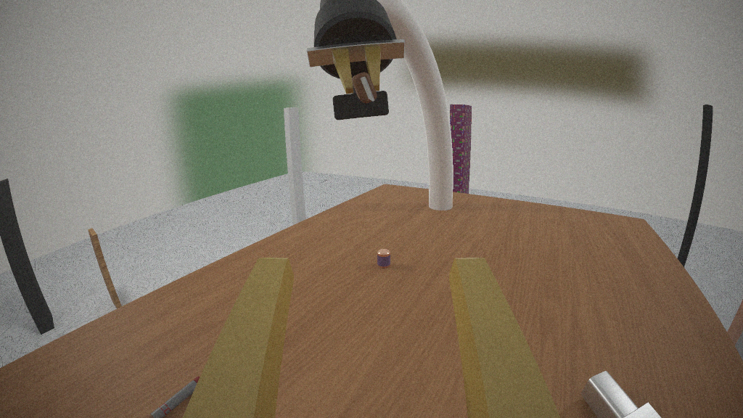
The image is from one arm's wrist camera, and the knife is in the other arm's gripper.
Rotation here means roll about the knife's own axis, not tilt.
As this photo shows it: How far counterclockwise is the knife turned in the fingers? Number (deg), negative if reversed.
+16
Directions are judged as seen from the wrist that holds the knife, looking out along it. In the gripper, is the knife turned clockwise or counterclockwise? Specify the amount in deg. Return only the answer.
16° clockwise
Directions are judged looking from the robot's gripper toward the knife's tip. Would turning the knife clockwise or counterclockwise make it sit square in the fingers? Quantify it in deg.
16° counterclockwise
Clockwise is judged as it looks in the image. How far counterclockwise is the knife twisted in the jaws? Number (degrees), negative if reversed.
+16
